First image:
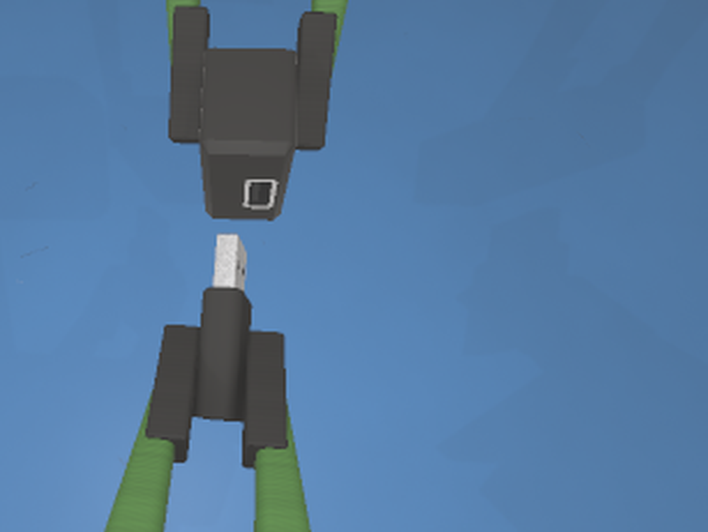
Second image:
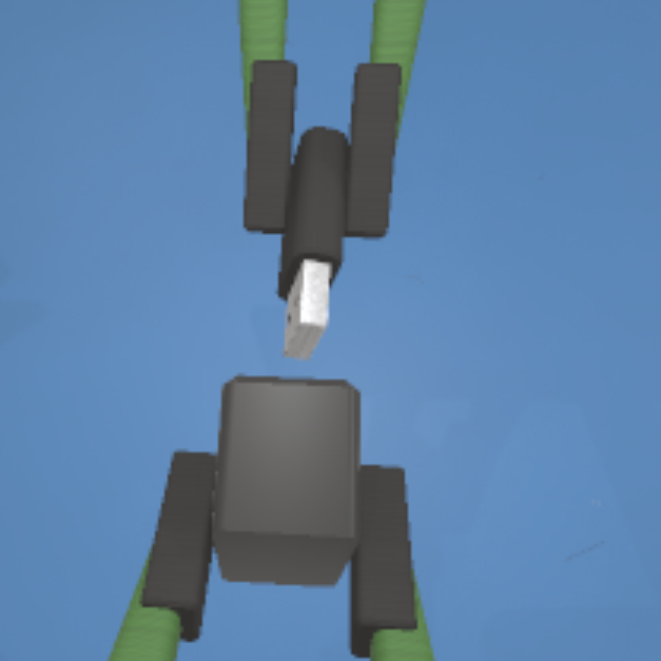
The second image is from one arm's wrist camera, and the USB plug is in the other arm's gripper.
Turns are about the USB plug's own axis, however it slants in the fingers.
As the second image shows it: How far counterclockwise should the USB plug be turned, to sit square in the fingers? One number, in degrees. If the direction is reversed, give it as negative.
12

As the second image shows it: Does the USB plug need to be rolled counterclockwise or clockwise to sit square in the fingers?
counterclockwise

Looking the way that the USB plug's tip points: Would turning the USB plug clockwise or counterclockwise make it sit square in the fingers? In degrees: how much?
clockwise, 12 deg
